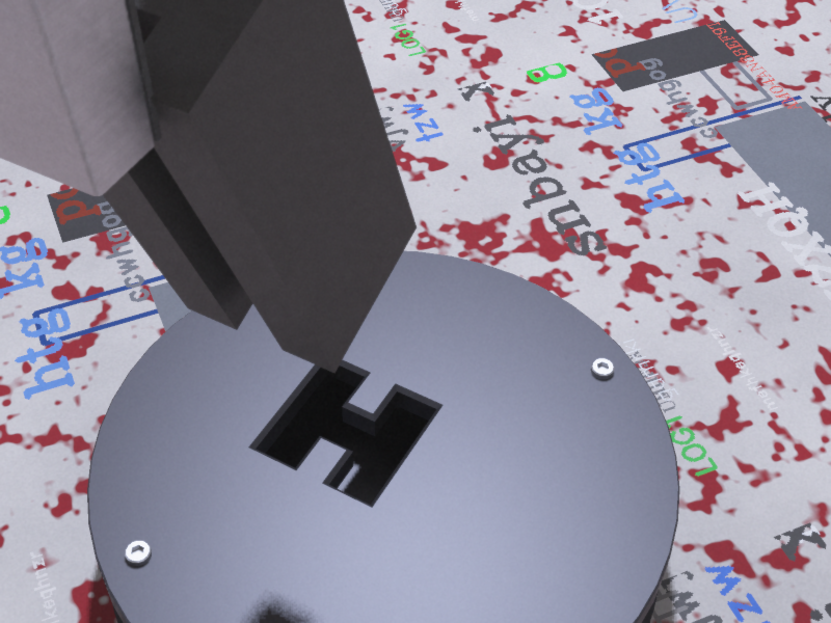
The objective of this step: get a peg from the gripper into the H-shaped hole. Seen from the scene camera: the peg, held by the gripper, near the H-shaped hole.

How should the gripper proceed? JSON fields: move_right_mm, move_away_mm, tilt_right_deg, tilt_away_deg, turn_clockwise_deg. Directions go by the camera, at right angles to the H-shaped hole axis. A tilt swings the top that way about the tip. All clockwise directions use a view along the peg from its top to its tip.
{"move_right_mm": 6.1, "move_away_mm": 18.8, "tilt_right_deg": 11, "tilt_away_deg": 16, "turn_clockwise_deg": 0}
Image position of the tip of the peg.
(302, 268)
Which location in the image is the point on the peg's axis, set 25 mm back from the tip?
(259, 186)
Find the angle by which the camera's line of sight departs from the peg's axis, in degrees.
31 deg
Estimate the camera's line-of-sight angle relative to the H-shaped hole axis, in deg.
37 deg
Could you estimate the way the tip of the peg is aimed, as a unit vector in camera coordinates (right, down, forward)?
[0.15, 0.42, 0.89]
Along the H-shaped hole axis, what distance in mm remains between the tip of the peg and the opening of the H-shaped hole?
67.0 mm
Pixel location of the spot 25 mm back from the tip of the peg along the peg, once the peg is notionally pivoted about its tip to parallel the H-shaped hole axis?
(292, 145)
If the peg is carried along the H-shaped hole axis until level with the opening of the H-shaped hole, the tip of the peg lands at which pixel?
(321, 504)
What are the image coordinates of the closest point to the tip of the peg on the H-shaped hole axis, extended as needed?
(335, 184)
